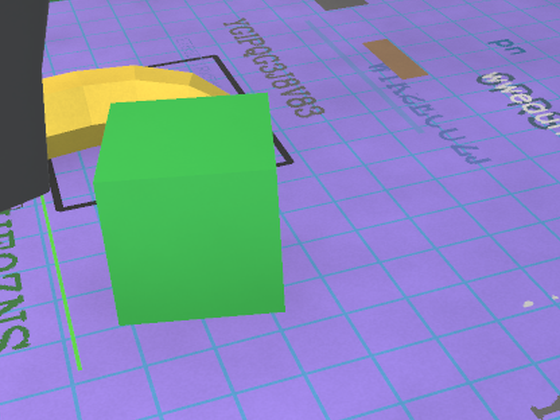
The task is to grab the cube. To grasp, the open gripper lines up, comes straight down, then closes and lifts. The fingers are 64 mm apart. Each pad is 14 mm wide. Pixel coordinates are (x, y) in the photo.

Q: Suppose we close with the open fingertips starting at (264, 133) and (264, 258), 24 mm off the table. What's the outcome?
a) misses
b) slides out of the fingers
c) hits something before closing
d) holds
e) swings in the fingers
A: d
